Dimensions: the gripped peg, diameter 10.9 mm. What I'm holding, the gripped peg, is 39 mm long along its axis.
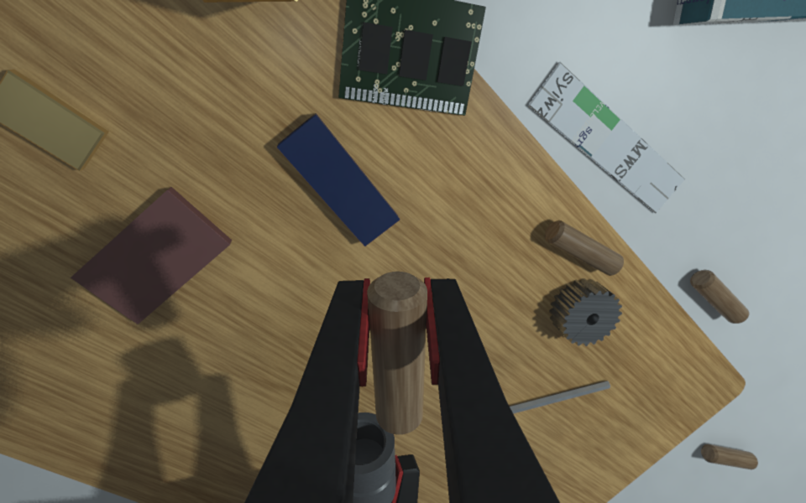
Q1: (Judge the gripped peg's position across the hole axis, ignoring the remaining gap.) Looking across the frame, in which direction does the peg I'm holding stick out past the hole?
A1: To the right.

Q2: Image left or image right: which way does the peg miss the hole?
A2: Image right

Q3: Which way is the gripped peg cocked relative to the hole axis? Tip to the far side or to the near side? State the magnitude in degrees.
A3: 0°

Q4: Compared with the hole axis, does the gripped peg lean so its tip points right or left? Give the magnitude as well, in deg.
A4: 0°
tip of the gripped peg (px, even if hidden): (399,416)
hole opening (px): (361,441)
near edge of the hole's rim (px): (362,463)
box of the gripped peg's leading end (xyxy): [382, 401, 417, 432]
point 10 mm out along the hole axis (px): (359,417)
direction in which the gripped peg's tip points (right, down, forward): [0.01, 0.82, 0.58]
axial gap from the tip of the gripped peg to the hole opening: 10.1 mm
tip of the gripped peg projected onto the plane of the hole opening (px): (399,441)
